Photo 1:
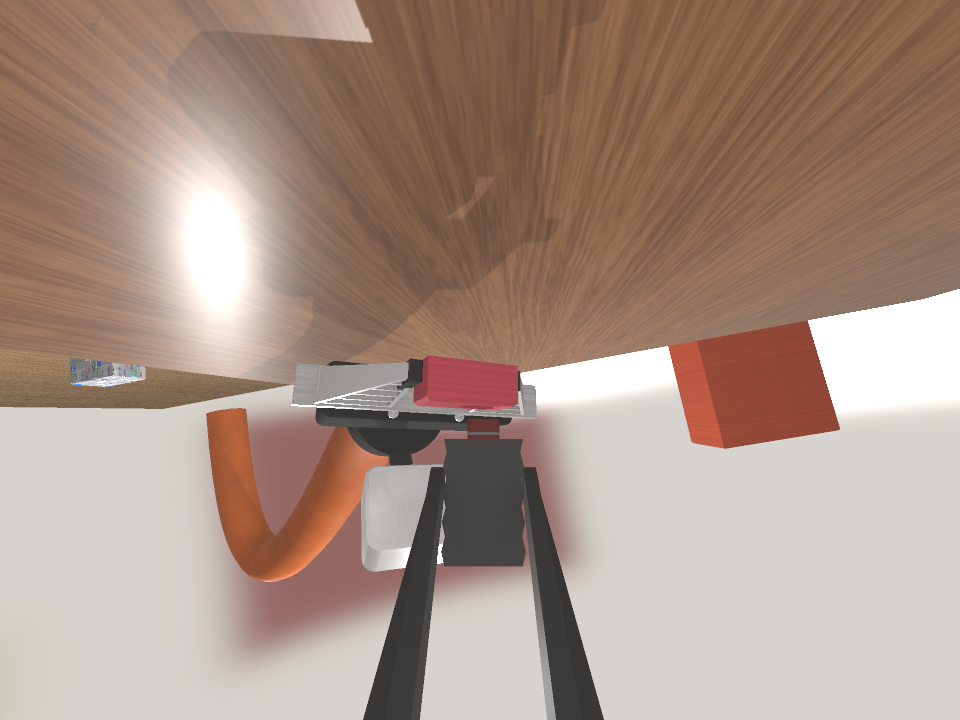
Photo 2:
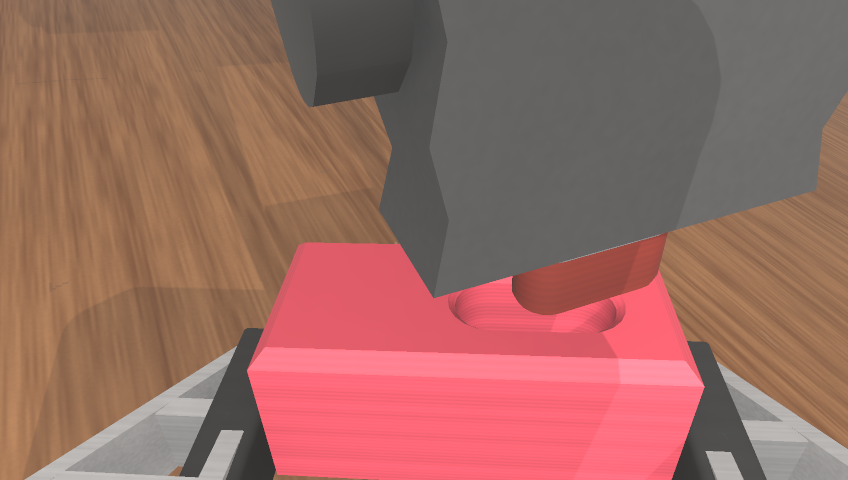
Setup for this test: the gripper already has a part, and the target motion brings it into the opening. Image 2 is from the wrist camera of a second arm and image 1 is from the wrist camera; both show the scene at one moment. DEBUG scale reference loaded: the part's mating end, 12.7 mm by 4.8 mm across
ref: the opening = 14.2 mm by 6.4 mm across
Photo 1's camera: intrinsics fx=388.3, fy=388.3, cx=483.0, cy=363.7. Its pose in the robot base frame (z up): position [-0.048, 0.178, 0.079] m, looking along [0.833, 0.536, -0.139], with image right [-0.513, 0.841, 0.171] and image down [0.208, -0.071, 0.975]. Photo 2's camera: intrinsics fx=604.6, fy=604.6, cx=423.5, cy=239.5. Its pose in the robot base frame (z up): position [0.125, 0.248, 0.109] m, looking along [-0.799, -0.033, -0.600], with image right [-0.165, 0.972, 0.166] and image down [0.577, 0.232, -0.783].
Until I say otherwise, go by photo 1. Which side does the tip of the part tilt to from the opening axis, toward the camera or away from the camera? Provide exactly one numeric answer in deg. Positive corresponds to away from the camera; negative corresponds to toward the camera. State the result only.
0

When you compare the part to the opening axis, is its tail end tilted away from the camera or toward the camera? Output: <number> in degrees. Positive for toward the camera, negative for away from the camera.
0

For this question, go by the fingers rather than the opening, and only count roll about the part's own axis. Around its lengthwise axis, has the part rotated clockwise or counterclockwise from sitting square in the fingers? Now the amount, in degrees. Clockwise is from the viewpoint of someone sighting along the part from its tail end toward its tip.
0°

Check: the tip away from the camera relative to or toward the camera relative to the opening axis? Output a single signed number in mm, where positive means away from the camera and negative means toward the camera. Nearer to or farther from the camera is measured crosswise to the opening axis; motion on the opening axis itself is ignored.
3.8

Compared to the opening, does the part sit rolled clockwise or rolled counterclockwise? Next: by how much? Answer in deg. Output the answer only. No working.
26° counterclockwise

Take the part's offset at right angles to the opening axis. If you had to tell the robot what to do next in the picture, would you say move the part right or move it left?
I'd say move it left.

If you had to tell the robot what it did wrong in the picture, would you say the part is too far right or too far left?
I'd say it's too far right.
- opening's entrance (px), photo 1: (478, 407)
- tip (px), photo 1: (483, 419)
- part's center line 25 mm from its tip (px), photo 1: (483, 484)
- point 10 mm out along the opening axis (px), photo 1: (478, 433)
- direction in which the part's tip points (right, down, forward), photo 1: [0.00, -0.97, 0.24]
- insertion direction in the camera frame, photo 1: [0.00, -0.97, 0.24]
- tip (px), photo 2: (585, 283)
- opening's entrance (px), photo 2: (535, 301)
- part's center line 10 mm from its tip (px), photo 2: (602, 174)
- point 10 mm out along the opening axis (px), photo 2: (545, 206)
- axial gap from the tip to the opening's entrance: 4.4 mm
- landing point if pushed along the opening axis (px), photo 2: (578, 322)
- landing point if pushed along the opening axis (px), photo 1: (483, 408)
